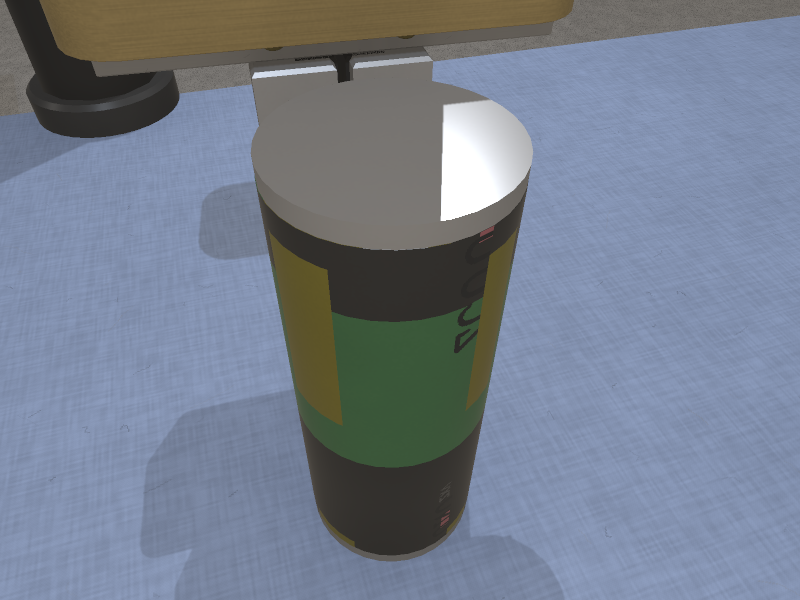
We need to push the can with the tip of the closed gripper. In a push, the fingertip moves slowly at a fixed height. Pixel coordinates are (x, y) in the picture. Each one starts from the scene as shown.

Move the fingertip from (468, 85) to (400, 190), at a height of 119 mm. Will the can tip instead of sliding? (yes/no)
yes

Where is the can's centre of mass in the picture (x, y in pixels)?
(391, 362)

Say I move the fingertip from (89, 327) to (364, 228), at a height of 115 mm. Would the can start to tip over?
Yes
